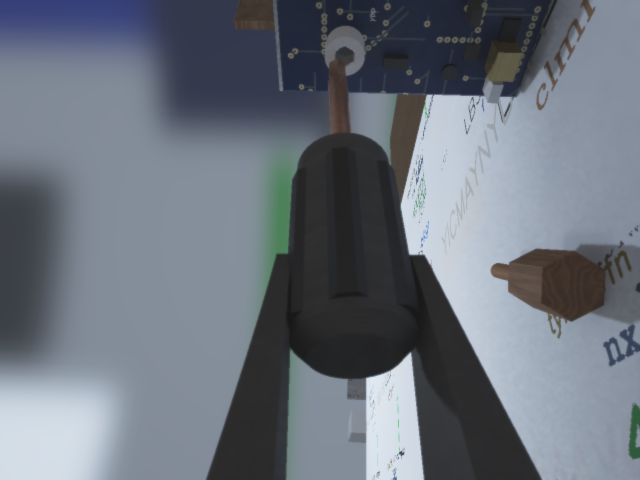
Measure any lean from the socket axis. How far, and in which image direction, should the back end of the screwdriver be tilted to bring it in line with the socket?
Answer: 4° to the left

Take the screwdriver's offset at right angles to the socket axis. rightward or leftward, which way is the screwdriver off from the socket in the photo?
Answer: leftward

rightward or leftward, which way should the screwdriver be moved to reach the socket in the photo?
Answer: rightward

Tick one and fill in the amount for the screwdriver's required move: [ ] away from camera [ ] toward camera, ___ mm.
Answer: Toward camera, 2 mm

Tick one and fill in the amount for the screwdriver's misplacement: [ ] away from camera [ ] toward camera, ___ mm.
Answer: Away from camera, 2 mm

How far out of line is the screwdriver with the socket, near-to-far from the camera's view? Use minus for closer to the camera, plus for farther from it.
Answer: +2 mm
